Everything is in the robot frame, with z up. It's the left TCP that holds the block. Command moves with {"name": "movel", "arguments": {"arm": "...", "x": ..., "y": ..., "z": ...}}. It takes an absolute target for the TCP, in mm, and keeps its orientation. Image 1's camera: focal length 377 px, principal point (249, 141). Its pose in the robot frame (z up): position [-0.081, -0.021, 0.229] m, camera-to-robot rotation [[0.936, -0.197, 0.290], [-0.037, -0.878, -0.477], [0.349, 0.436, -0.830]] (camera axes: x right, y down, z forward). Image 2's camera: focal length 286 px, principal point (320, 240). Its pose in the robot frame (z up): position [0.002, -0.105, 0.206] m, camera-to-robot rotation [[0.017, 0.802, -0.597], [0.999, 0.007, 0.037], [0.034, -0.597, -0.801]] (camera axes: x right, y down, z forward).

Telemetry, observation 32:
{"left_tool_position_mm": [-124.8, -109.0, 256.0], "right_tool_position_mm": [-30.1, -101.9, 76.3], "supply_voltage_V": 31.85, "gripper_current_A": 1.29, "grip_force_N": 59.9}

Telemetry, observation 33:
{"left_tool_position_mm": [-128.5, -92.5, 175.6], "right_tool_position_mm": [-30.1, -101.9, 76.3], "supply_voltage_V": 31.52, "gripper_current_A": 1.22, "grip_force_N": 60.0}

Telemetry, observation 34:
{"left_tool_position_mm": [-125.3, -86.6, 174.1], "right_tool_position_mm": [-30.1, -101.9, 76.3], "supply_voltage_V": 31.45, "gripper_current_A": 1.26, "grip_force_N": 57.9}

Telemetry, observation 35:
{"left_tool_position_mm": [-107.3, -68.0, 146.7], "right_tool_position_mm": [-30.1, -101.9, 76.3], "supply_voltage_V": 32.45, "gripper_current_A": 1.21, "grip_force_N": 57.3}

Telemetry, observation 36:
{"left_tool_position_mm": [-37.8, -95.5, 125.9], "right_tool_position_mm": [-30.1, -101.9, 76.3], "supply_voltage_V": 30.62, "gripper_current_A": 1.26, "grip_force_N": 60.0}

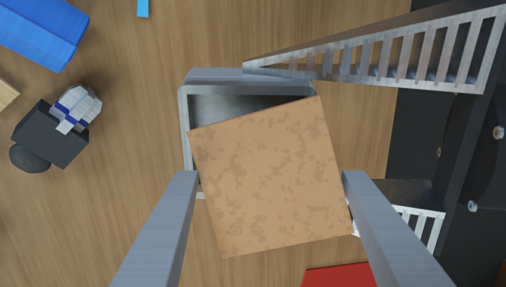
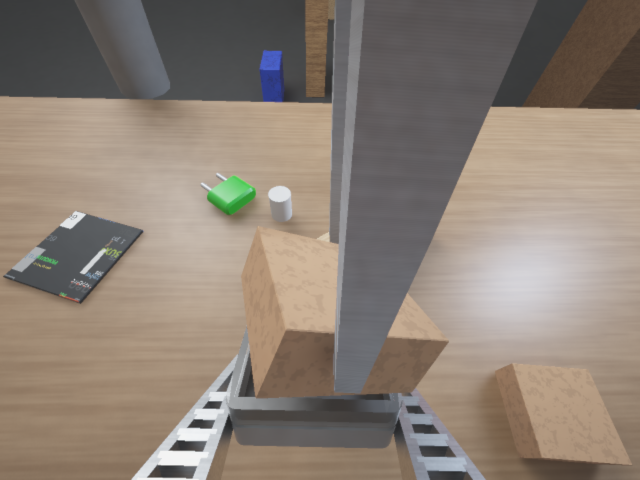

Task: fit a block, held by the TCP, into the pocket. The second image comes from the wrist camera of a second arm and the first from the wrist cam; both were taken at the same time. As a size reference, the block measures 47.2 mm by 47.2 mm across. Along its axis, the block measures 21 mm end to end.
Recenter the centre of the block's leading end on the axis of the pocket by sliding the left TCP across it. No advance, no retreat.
{"name": "movel", "arguments": {"arm": "left", "x": -48.6, "y": -95.6, "z": 121.5}}
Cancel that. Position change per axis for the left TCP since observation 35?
[69.5, -27.5, -20.8]
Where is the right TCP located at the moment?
[-30.1, -101.9, 76.3]
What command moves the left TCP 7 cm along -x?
{"name": "movel", "arguments": {"arm": "left", "x": -107.8, "y": -95.5, "z": 125.9}}
